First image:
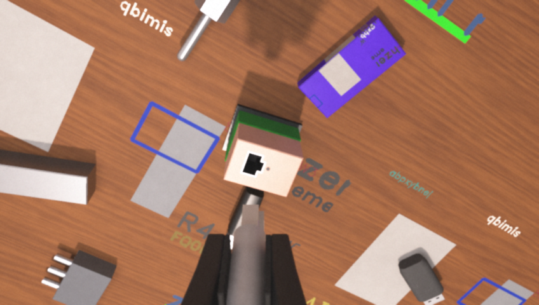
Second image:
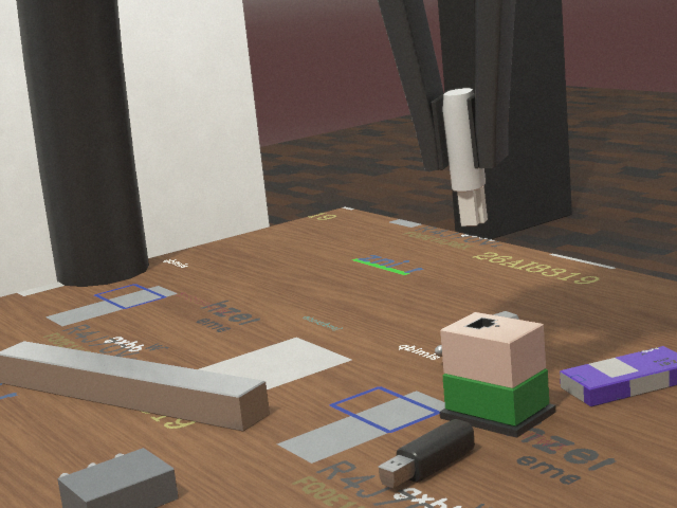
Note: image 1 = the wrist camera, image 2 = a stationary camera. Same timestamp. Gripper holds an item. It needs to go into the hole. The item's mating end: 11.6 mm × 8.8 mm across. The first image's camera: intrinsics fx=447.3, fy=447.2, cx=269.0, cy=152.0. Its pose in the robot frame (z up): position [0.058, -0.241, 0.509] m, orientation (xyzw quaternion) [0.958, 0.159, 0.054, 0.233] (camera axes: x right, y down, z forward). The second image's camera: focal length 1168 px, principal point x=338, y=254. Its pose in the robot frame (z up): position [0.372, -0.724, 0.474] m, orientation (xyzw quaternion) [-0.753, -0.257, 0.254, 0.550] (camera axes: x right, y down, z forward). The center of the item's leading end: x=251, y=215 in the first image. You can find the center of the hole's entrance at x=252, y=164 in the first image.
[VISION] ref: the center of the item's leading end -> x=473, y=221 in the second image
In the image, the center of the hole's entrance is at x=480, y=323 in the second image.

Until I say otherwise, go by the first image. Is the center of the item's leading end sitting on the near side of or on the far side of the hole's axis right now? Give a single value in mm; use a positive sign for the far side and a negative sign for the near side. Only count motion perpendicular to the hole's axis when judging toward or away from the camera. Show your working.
The first image: tip at x=251, y=215, hole at x=252, y=164
The second image: tip at x=473, y=221, hole at x=480, y=323
Let g be the gap along the axis, d the offset away from the first image's camera, and s the offset to the right in the first image
s ≈ -0.2 mm
In the first image it looks 21.6 mm out along the axis: 0.49 g + 0.87 d = 21.6
In the second image it looks 41.9 mm out along the axis: 0.94 g - 0.31 d - 0.11 s = 41.9
Solving: g = 44.5 mm, d = -0.2 mm
=> -0.2
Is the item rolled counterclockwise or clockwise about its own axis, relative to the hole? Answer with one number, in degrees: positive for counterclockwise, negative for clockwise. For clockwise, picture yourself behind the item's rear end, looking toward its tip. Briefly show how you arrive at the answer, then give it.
Across its tip, its midline runs from x=240, y=215 to x=261, y=215
Matched to the hole, that would run from x=241, y=212 to x=260, y=218
So it's rolled about 19° counterclockwise
=> 19
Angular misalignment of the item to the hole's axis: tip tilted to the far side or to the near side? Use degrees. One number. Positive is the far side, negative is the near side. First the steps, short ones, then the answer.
If it were straight, the item would be seen about 36° from end-on
It's seen about 38° from end-on
Its rear end leans 38 - 36 = 2° to the far side, so its tip points to the near side
=> -2
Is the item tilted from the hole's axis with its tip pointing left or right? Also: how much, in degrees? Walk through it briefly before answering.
Tip at x=251, y=215
30 mm back along its center line: x=248, y=266
If it were straight, that would be at x=250, y=264
The difference has a component of 2.3 px left
At about 2.75 px/mm, that's 2.3 / 2.75 = 0.8 mm
Its rear end leans asin(0.8 / 30) = 2° that way, so its tip points right
=> 2 degrees right
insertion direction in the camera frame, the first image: [-0.03, -0.46, 0.89]
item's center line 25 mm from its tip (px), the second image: x=466, y=163
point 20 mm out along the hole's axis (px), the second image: x=477, y=278
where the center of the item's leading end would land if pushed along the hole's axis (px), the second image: x=480, y=323
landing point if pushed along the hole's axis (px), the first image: x=251, y=164
